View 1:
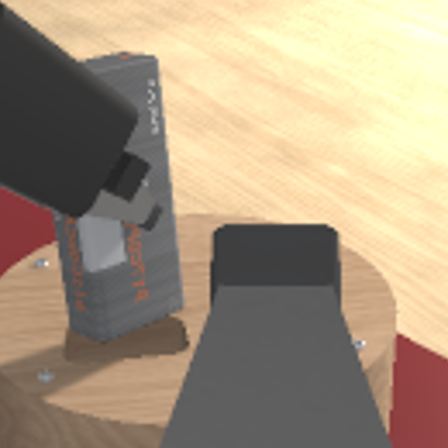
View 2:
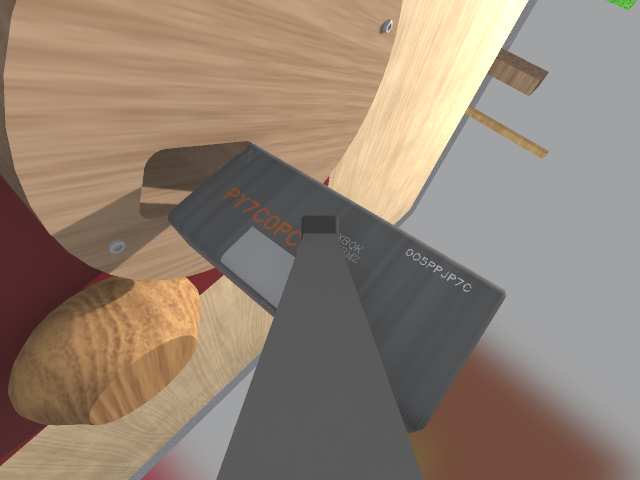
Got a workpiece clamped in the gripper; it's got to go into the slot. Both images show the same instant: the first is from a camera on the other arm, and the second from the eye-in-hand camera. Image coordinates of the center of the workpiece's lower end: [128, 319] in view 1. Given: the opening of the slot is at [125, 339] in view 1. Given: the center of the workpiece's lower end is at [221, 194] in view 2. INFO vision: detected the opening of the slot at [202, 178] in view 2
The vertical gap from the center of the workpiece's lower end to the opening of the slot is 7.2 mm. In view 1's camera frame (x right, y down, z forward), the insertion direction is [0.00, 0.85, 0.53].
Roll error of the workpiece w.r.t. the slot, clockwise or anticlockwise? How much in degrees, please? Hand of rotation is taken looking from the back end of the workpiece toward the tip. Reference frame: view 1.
35° anticlockwise
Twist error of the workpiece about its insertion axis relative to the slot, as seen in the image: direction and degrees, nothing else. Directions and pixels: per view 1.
counterclockwise 35°
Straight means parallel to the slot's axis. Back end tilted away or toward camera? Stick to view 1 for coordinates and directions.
away
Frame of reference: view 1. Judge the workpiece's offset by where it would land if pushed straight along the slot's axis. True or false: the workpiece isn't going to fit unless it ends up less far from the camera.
False
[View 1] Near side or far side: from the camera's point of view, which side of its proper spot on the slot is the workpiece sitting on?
Near side
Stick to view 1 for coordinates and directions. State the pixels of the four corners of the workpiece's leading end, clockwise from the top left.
[70, 330], [151, 297], [185, 308], [104, 343]
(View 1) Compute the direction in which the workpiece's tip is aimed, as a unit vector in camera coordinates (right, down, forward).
[0.07, 0.91, 0.41]
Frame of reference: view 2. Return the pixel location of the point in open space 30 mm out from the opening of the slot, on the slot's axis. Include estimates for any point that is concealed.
[275, 242]
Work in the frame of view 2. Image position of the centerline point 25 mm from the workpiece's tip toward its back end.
[284, 239]
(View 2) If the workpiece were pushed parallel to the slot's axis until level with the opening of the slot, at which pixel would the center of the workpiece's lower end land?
[205, 180]
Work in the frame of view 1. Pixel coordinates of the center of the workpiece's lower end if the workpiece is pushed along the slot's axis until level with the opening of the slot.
[130, 340]
